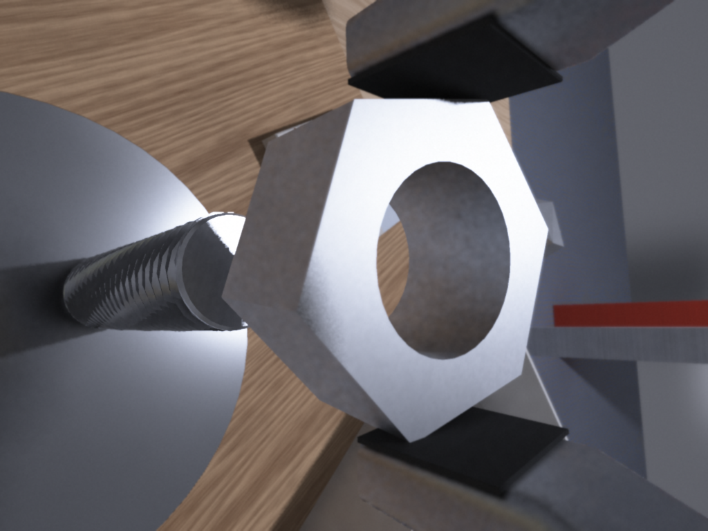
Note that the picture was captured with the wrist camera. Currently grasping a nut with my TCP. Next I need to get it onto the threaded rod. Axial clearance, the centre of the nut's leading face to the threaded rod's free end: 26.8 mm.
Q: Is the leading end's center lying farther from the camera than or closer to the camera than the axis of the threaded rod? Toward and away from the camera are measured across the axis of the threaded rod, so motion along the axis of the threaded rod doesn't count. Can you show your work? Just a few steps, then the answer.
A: Leading end at (354, 260), threaded rod at (236, 270)
Gap along the axis ≈ 26.8 mm
Pushed straight on, it lands at (259, 274)
Its miss has a component of 21.9 px farther from the camera
Scale that way ≈ 4.38 px/mm
Offset = 21.9 / 4.38 = 5.0 mm
Final answer: farther

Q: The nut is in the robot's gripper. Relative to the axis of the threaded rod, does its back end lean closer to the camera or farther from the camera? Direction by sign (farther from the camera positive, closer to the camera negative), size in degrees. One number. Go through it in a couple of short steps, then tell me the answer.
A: If it were straight, the nut would be seen about 46° from end-on
It's seen about 36° from end-on
Its back end leans 46 - 36 = 10° closer to the camera, so its leading end points farther from the camera
Final answer: -10

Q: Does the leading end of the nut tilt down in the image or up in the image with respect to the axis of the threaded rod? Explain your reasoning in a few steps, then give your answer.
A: Leading end at (354, 260)
20 mm back along its center line: (449, 260)
If it were straight, that would be at (464, 244)
The difference has a component of 13.4 px down in the image
At about 7.93 px/mm, that's 13.4 / 7.93 = 1.7 mm
Its back end leans asin(1.7 / 20) = 5° that way, so its leading end points up in the image
Final answer: up

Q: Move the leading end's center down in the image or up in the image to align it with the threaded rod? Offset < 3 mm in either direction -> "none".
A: none
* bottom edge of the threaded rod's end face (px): (245, 325)
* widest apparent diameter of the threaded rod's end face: 112 px
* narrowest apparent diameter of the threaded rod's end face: 99 px
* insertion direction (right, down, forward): [-0.72, 0.09, 0.69]
